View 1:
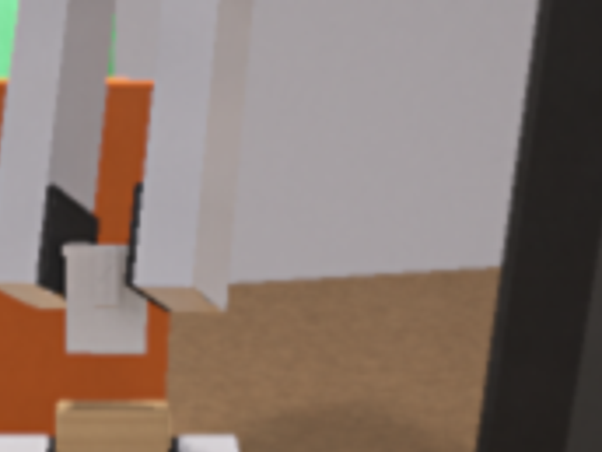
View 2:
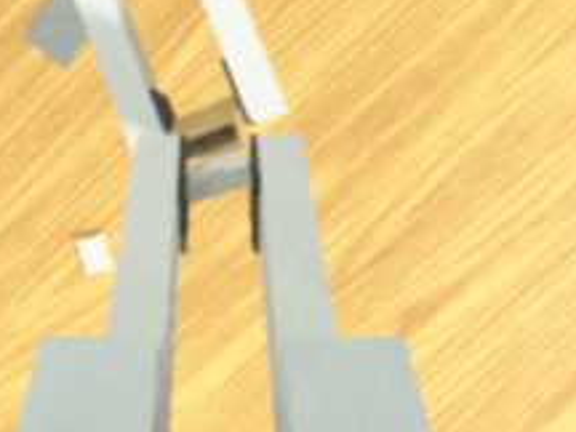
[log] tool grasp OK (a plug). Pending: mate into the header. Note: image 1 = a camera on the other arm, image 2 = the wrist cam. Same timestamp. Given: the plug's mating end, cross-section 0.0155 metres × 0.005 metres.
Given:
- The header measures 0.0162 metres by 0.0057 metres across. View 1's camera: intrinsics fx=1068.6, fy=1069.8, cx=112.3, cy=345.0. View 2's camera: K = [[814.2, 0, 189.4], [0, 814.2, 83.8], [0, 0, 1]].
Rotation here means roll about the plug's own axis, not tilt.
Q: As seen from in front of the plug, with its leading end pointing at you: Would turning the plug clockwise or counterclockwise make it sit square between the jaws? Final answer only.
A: counterclockwise
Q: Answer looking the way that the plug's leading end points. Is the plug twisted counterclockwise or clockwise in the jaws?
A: counterclockwise
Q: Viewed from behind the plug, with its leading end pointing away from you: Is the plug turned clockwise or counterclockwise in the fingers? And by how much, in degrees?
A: counterclockwise, 17°
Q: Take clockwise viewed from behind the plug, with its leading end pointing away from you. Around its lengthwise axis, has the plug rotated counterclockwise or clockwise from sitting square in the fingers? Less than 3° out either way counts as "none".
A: counterclockwise
